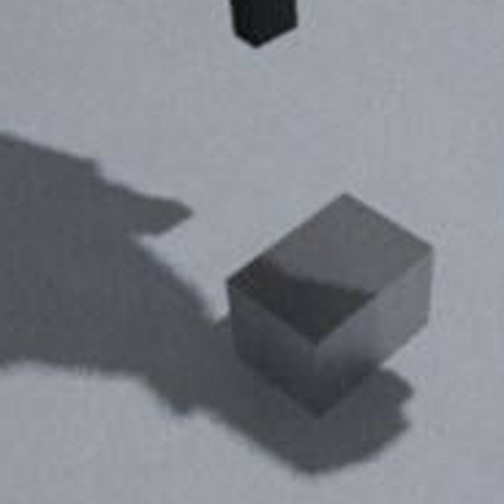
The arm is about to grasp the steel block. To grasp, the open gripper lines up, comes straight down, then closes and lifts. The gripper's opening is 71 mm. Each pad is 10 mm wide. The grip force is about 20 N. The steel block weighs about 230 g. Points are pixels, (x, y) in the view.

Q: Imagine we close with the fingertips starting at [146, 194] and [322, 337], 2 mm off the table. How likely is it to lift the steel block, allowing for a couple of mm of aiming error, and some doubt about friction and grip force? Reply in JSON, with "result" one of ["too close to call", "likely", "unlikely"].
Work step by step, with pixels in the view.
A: Way in: a finger hits the steel block at [361, 274].
Answer: {"result": "unlikely"}
